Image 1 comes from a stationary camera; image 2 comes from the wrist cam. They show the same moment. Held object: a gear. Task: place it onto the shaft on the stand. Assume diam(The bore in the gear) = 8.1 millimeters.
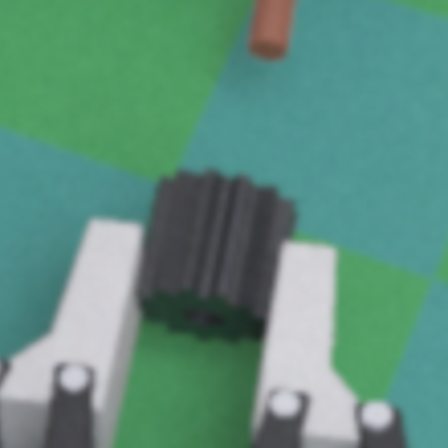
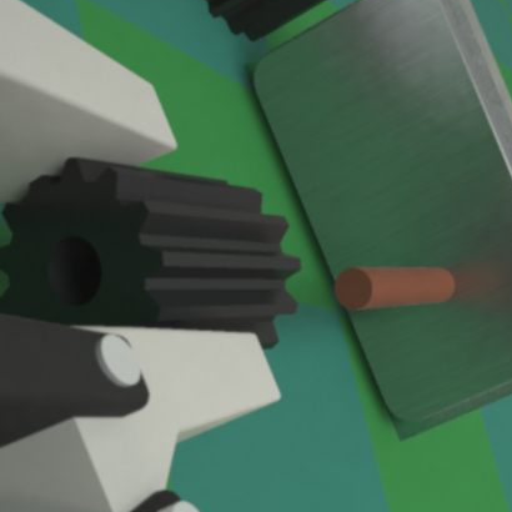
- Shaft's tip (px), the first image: [267, 50]
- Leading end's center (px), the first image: [227, 198]
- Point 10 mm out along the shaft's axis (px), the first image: [260, 98]
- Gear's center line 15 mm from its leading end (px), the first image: [211, 276]
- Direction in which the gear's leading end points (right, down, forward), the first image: [0.18, -0.87, 0.47]
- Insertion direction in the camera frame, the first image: [0.13, -0.85, 0.52]
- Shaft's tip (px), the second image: [353, 288]
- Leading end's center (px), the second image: [224, 273]
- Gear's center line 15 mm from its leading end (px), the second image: [132, 272]
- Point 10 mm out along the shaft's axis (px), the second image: [319, 290]
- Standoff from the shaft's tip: 30.7 mm
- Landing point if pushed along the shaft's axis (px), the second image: [346, 272]
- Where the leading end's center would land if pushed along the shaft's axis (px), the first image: [251, 49]
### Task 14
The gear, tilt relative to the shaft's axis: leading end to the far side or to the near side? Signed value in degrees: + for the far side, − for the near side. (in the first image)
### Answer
-3
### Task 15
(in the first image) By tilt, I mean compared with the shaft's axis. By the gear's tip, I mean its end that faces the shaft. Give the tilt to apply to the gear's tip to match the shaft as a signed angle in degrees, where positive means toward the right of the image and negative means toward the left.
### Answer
-2°
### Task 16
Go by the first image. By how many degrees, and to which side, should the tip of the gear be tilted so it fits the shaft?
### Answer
2° to the left
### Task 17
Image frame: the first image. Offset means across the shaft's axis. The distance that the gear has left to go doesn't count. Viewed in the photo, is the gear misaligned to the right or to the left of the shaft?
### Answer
Left
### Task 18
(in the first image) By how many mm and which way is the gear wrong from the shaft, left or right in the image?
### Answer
3.0 mm left
